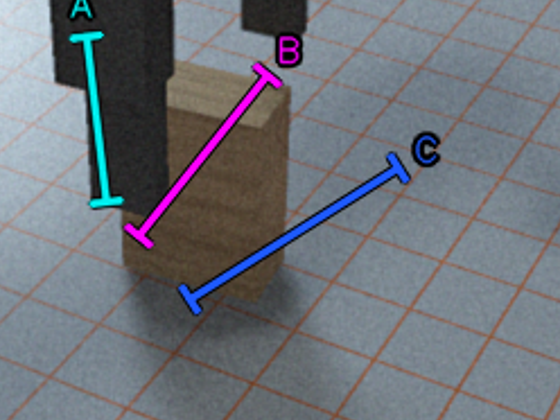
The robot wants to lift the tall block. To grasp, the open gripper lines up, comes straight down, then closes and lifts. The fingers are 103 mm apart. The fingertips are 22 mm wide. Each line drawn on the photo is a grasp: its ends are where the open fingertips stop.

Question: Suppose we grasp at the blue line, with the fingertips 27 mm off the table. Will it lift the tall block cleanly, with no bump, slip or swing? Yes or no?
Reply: No
